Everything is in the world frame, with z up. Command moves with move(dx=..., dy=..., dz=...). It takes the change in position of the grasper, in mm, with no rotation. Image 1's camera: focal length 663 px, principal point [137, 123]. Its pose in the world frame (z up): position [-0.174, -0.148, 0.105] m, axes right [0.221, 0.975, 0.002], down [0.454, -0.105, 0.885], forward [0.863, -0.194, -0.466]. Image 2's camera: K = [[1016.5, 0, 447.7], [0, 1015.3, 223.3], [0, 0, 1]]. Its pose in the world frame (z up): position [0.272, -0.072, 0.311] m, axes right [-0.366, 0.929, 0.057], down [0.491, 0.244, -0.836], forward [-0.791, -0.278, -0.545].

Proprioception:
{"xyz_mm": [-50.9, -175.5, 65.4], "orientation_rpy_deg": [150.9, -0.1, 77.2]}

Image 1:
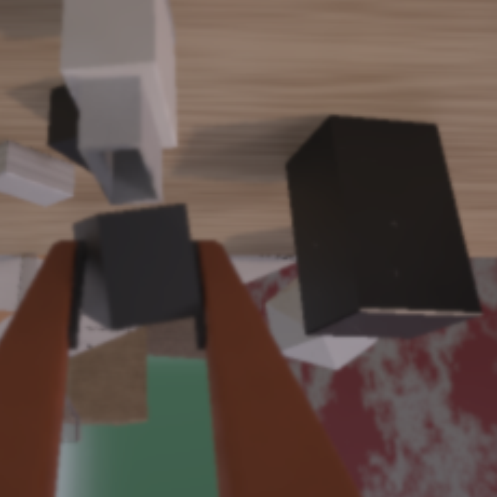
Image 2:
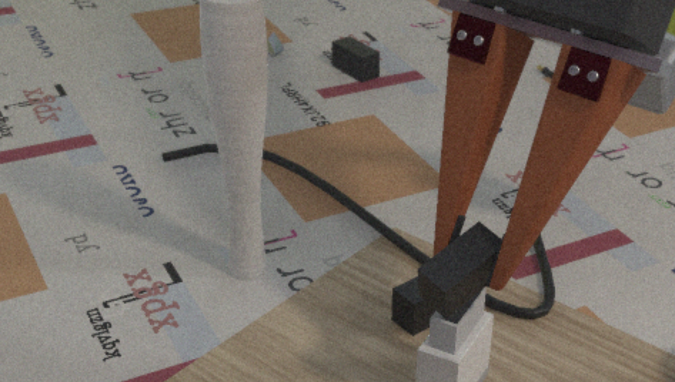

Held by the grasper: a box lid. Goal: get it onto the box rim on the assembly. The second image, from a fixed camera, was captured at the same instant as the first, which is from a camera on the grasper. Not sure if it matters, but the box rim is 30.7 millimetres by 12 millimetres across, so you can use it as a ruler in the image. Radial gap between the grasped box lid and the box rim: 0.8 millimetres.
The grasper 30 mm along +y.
move(dx=0.0, dy=30.0, dz=0.0)
